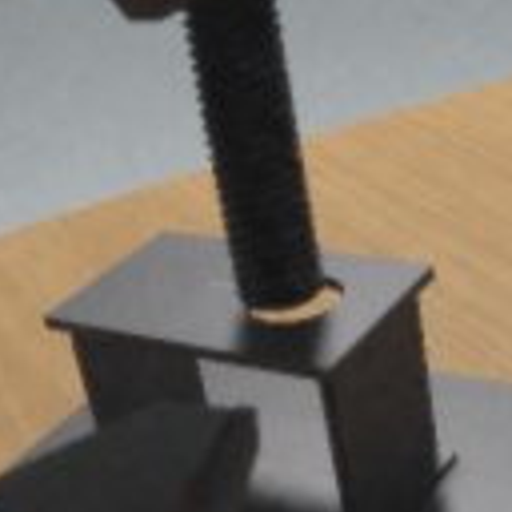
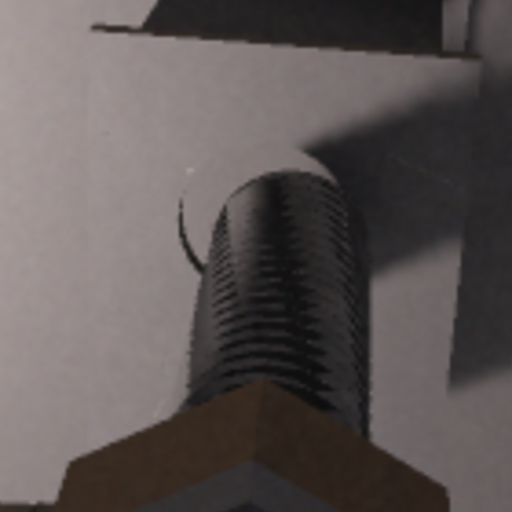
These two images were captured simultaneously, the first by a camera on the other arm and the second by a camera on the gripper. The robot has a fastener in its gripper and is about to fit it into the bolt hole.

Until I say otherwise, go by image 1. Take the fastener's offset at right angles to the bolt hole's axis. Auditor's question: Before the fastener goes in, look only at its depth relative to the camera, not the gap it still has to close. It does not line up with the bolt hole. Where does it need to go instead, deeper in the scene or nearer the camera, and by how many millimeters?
Deeper in the scene, 2.0 mm
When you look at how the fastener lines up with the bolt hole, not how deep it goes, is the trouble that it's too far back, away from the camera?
No
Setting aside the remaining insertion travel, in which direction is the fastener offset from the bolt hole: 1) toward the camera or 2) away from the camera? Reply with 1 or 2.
1
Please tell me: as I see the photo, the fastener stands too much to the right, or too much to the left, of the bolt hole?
Too much to the left
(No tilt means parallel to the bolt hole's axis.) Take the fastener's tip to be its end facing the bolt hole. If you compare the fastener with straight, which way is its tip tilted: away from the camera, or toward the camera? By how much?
Away from the camera, 2 degrees
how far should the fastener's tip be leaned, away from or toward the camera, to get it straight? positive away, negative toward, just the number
-2°
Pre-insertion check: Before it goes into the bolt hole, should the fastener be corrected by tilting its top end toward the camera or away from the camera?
Its top end should be tilted 2° away from the camera.
